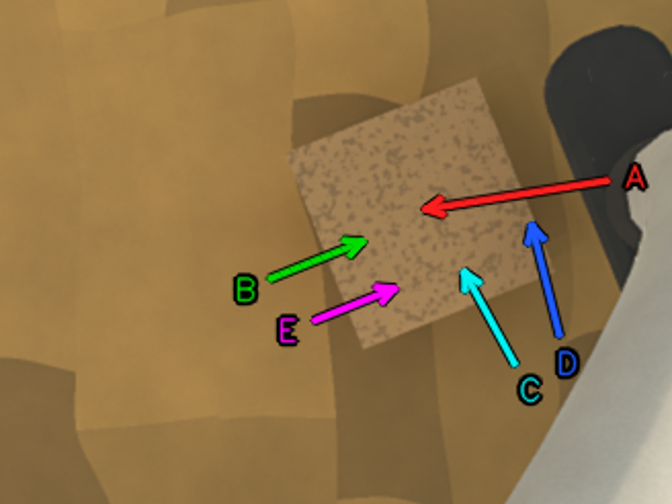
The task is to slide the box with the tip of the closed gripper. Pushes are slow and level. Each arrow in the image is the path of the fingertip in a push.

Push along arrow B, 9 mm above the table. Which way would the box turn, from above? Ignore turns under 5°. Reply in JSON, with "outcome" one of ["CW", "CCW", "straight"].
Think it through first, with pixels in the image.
The push goes from (270, 278) to (362, 241).
In the image, it goes mostly right.
The center of mass is at (418, 216).
The push's line passes through the center of mass.
Pushing right, through the center of mass, slides it with almost no turn.
Answer: {"outcome": "straight"}
